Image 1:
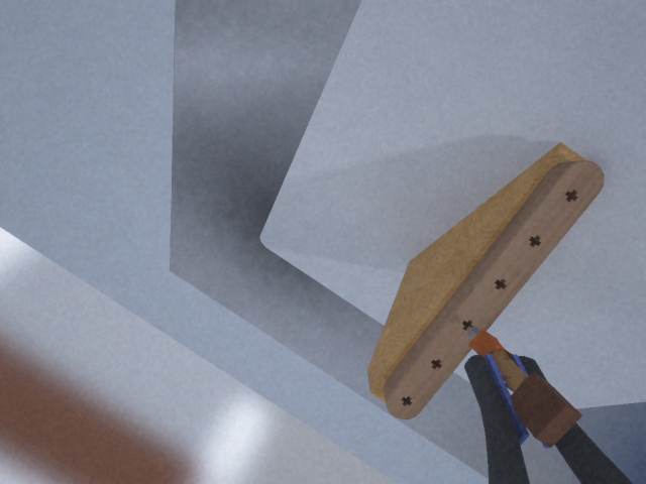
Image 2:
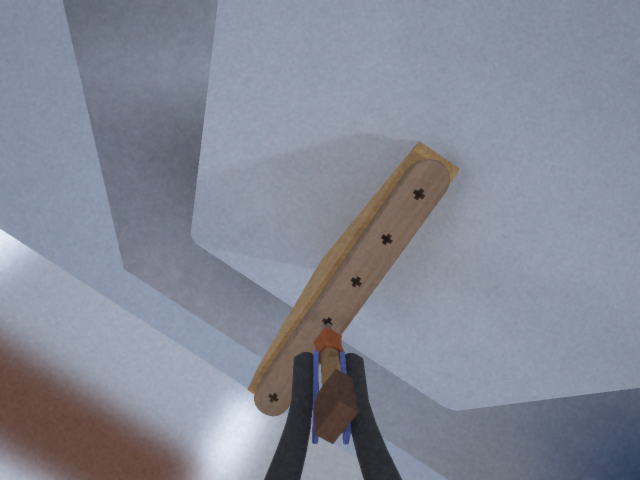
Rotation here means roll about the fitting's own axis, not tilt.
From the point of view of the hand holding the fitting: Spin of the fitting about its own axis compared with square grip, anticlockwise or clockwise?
Clockwise
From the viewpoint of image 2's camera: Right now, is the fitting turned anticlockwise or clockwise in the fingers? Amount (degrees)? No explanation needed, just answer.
31 deg clockwise
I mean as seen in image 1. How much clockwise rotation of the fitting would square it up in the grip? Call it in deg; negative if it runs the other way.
-31
